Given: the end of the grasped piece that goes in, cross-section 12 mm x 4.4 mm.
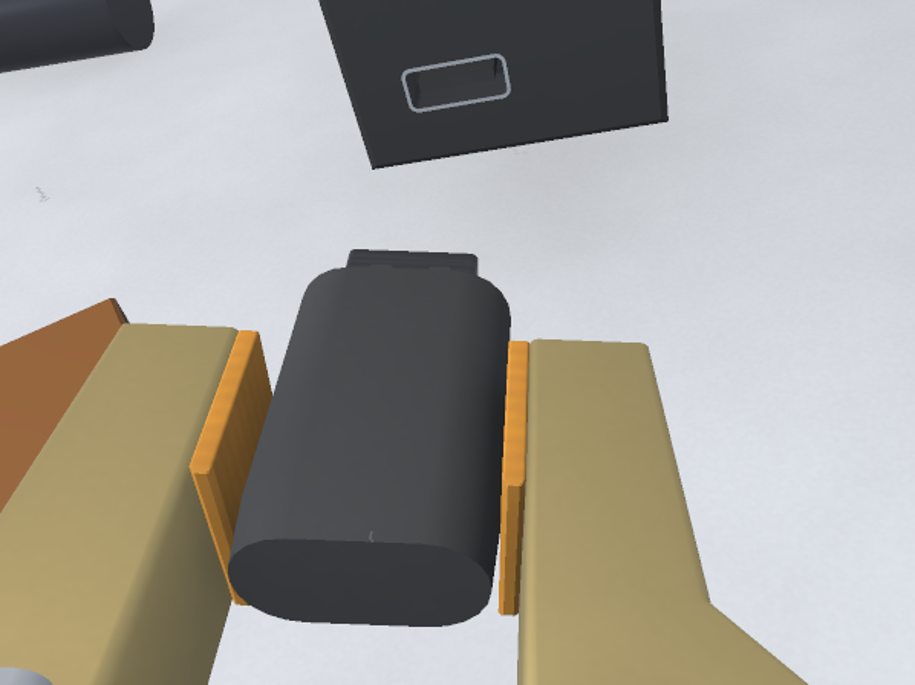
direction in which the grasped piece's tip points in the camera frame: [0.03, -0.73, 0.68]
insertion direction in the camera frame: [0.03, -0.73, 0.68]
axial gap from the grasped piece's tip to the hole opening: 40.6 mm
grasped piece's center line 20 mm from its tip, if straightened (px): [389, 414]
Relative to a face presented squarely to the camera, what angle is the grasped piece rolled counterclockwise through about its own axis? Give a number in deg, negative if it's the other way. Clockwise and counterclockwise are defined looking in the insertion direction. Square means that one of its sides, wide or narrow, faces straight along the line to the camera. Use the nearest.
11.0
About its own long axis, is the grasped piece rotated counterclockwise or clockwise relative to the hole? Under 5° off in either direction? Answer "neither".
clockwise
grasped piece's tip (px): [414, 269]
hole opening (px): [456, 83]
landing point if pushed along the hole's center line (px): [447, 81]
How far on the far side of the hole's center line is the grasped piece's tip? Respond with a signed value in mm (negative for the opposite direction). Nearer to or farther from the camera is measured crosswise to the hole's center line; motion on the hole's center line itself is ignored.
-0.1
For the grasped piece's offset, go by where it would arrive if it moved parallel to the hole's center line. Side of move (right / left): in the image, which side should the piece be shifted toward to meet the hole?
Right
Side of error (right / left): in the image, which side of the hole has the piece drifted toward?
Left
